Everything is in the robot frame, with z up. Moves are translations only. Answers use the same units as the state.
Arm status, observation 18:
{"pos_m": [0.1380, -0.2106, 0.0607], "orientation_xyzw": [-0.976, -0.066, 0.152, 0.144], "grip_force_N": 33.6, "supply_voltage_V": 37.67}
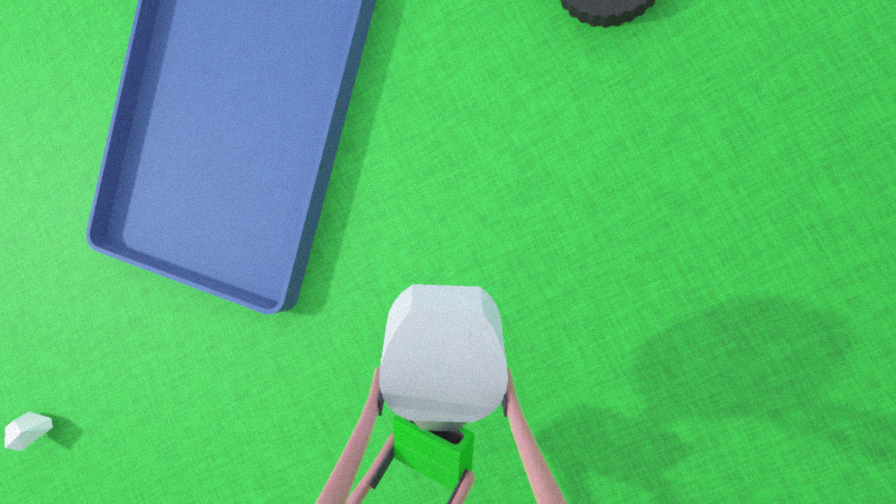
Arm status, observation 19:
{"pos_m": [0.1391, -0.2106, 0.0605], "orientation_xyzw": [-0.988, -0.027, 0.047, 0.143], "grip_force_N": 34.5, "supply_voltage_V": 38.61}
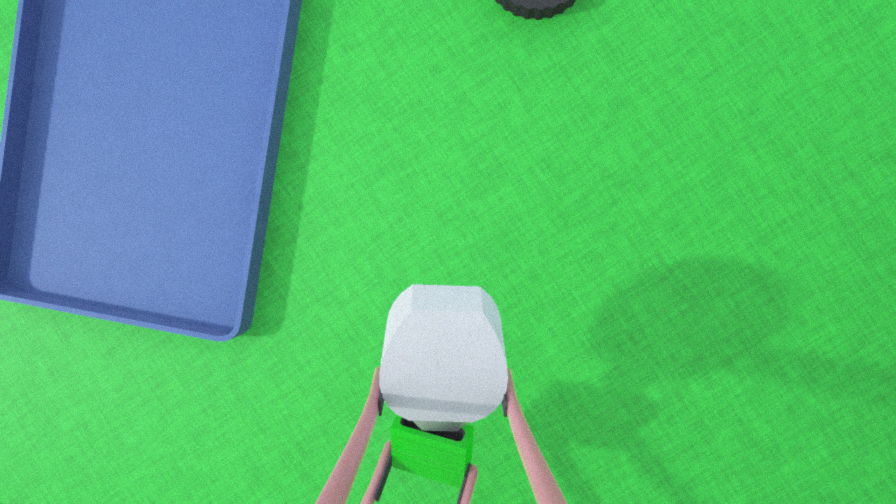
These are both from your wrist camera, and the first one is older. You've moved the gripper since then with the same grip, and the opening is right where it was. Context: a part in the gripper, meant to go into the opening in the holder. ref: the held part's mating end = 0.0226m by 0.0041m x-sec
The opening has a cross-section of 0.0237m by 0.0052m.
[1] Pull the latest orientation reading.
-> [-0.988, -0.027, 0.047, 0.143]
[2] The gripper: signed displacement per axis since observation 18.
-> [0.0011, 0.0000, -0.0002]
